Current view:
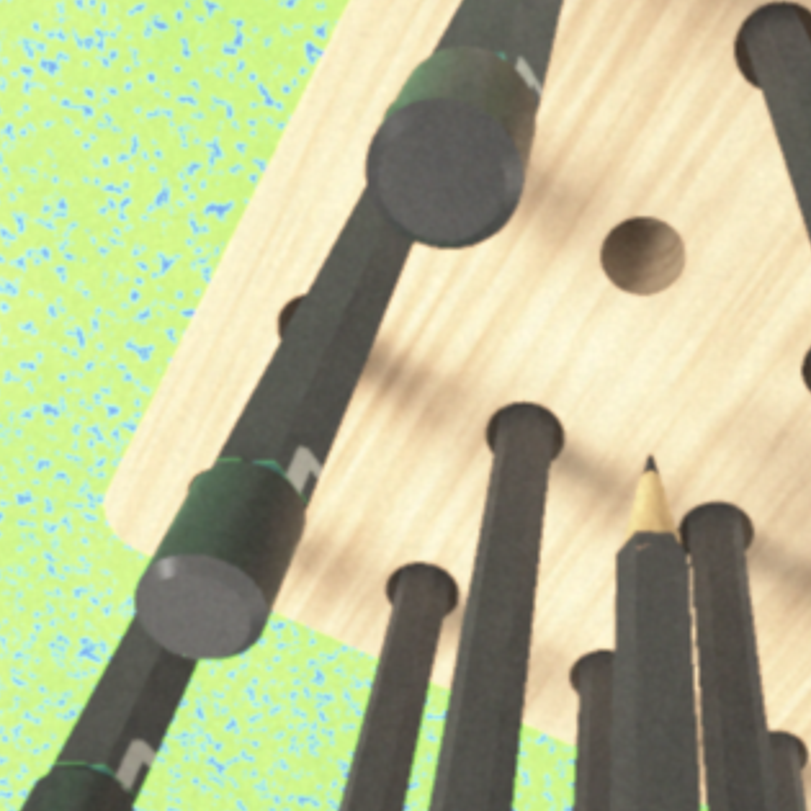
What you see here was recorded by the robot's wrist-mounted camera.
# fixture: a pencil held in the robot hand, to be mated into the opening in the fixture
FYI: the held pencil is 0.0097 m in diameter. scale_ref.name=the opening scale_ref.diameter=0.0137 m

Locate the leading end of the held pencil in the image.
(650, 456)

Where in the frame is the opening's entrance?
(643, 256)

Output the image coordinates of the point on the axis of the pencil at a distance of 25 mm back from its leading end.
(652, 574)

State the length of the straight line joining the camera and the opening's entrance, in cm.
20.5 cm

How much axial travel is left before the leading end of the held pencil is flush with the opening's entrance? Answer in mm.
28.7 mm

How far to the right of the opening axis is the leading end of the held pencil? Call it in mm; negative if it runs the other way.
0.5

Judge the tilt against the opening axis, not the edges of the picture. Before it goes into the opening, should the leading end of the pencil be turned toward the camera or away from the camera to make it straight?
away

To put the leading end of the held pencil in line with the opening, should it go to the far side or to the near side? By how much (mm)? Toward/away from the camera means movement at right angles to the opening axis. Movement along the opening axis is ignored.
19.6 mm to the near side

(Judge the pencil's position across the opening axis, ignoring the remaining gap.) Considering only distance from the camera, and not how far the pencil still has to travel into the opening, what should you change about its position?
Move it closer to the camera
